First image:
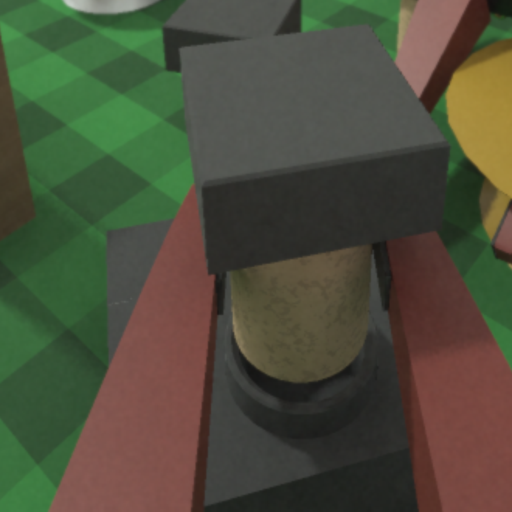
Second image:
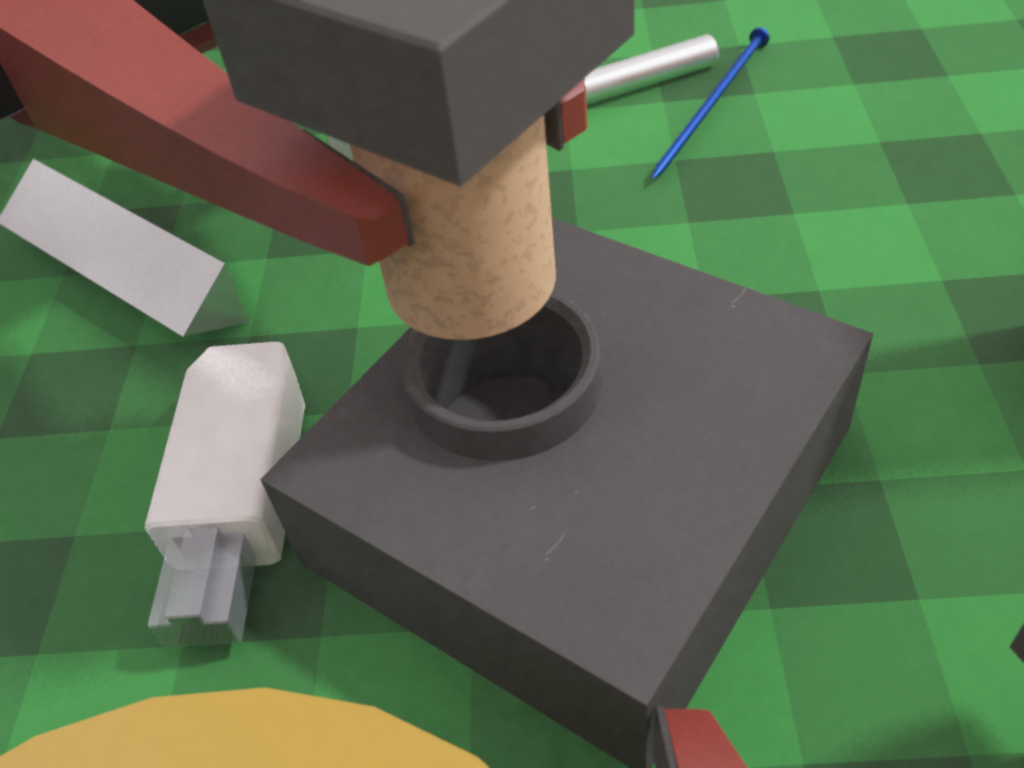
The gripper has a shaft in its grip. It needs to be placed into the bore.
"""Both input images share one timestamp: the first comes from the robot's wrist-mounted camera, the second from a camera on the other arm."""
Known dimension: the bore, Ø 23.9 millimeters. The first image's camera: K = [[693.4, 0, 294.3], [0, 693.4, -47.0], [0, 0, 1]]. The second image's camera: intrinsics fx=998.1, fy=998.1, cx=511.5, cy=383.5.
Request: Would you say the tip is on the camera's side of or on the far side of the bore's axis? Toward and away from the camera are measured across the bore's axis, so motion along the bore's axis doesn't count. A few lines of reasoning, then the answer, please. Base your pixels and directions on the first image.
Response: The first image: tip at (300, 321), bore at (301, 335)
The second image: tip at (471, 285), bore at (499, 351)
Let g be the gap along the axis, d the offset away from the first image's camera, and s the offset to the right in the first image
s ≈ -0.3 mm
In the first image it looks 2.0 mm out along the axis: 0.61 g + 0.8 d = 2.0
In the second image it looks 9.7 mm out along the axis: 0.69 g - 0.61 d - 0.39 s = 9.7
Solving: g = 9.6 mm, d = -4.8 mm
So: camera's side

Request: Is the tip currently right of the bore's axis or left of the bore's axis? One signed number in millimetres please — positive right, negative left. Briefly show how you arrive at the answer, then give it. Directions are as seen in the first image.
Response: Tip at (300, 321), bore at (301, 335)
Gap along the axis ≈ 9.7 mm
Pushed straight in, it lands at (300, 359)
Its miss has a component of 1.4 px left
Scale that way ≈ 5.43 px/mm
Offset = 1.4 / 5.43 = 0.3 mm
So: -0.3
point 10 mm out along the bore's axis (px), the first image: (302, 297)
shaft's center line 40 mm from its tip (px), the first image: (300, 138)
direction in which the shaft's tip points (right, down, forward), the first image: [0.00, 0.91, 0.41]
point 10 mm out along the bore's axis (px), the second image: (491, 301)
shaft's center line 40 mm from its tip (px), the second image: (428, 16)
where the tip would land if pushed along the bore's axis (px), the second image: (480, 333)
